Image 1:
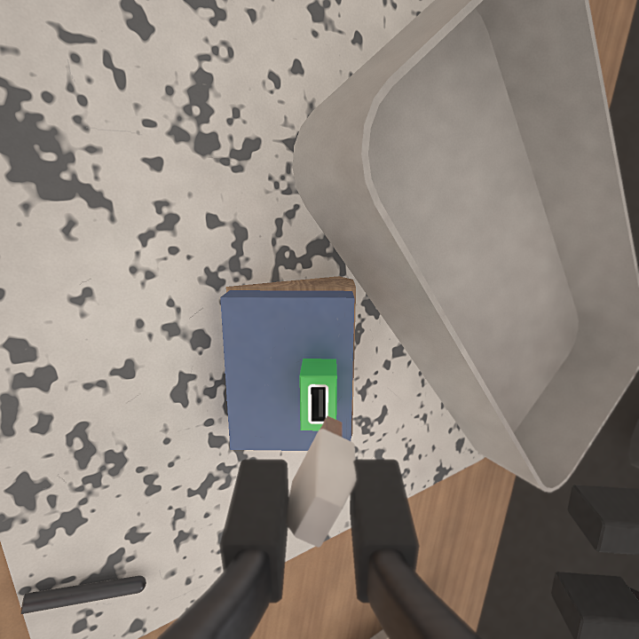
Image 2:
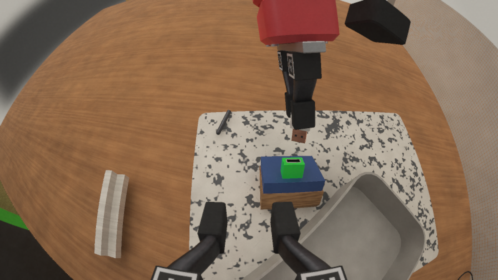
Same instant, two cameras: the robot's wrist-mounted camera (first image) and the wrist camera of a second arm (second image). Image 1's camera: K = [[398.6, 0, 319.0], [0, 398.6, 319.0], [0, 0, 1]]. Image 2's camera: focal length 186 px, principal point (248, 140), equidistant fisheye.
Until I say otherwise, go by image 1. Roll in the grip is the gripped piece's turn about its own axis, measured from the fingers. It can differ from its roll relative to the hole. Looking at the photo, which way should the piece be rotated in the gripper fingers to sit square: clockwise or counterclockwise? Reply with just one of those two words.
counterclockwise

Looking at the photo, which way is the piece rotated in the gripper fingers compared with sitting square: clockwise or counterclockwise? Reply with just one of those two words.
clockwise

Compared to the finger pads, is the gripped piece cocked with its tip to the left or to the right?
right

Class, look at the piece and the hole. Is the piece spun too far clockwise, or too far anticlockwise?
clockwise

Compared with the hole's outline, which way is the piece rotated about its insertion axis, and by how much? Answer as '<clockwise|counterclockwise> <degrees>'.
clockwise 25

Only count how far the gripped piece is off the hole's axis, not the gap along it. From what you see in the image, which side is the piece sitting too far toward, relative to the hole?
The right

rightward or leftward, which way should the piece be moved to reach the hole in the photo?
leftward

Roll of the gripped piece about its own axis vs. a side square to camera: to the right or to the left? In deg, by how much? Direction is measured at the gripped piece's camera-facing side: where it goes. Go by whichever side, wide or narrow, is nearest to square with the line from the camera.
right, 21 deg

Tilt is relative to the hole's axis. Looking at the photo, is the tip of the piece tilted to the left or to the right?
To the right.

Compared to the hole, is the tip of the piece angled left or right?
Right.

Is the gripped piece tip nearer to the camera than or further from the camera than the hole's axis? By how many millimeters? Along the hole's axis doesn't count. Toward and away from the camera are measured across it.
nearer, 1 mm

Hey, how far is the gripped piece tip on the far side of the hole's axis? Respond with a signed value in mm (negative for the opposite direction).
-1

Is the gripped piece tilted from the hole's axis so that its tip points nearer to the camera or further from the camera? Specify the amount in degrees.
further, 1 deg

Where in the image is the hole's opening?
(318, 404)

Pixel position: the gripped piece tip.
(325, 436)

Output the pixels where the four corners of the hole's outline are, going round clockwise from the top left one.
(310, 386), (325, 386), (325, 421), (311, 421)

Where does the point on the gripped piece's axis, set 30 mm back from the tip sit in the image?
(318, 516)

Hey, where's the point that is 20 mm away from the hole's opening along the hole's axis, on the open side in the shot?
(316, 438)

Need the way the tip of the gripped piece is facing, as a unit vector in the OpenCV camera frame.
[0.06, -0.24, 0.97]

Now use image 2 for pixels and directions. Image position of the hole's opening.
(293, 160)

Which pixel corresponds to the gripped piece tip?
(298, 141)

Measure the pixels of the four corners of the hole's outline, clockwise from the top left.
(286, 159), (299, 159), (300, 162), (287, 162)

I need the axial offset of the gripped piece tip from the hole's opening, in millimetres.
21 mm

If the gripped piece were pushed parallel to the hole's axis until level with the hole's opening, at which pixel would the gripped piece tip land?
(295, 162)

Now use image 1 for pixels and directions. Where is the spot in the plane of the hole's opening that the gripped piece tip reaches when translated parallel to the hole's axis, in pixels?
(326, 400)
